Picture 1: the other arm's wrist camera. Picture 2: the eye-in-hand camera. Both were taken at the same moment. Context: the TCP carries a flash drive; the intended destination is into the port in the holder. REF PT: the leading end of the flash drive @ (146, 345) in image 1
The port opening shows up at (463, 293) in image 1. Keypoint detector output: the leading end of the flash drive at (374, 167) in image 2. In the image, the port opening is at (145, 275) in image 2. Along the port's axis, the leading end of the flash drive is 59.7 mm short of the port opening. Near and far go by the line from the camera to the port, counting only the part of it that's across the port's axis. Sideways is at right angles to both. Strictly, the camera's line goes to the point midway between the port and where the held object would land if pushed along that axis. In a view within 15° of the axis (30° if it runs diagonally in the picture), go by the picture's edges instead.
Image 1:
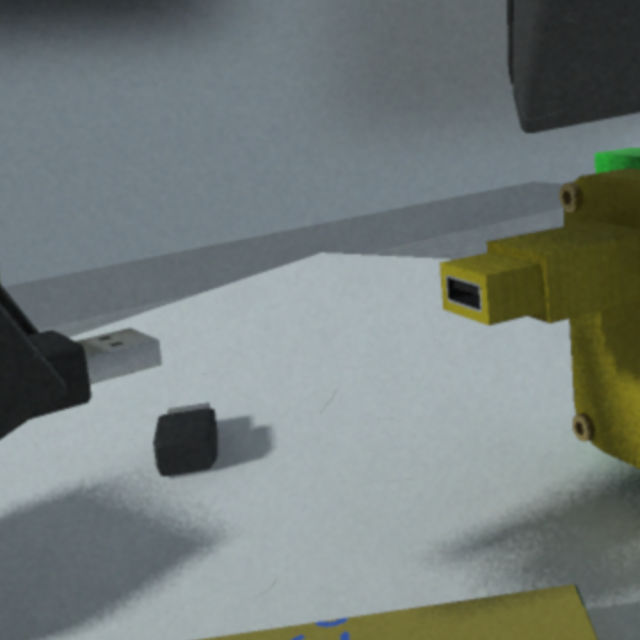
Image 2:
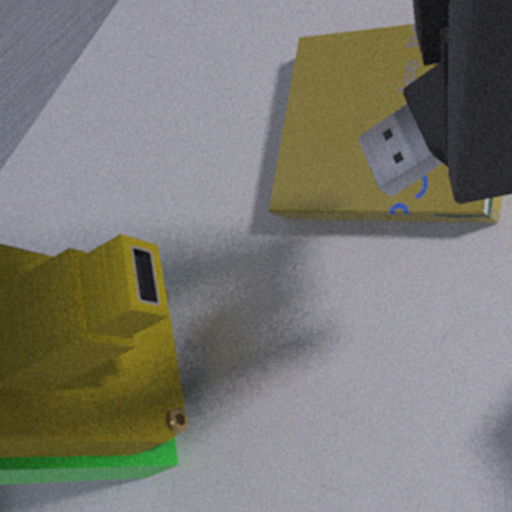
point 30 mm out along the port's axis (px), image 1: (323, 324)
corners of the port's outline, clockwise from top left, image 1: (446, 276), (479, 286), (480, 310), (448, 299)
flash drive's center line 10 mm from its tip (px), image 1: (85, 361)
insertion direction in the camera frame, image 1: [0.81, -0.15, 0.56]
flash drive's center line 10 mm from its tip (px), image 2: (418, 137)
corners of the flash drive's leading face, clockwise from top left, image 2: (356, 137), (370, 146), (392, 197), (379, 190)
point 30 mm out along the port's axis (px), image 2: (253, 217)
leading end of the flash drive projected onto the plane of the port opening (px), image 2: (140, 291)
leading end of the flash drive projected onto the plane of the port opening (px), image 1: (452, 280)
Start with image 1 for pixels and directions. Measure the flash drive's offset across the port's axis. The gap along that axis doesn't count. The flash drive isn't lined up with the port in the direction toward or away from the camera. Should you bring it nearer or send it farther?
Nearer
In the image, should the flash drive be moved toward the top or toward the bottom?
Bottom
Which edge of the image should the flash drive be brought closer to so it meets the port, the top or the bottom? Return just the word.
bottom
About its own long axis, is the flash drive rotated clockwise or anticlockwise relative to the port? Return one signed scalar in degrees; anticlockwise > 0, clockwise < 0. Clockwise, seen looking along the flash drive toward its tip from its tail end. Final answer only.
0
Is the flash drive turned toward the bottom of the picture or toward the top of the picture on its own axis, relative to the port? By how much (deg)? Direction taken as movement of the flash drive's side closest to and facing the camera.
0°
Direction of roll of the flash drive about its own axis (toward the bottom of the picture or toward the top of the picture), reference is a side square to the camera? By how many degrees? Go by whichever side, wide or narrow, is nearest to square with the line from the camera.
16° down
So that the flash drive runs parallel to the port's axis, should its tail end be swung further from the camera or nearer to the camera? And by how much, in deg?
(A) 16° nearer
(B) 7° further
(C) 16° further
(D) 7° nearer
B
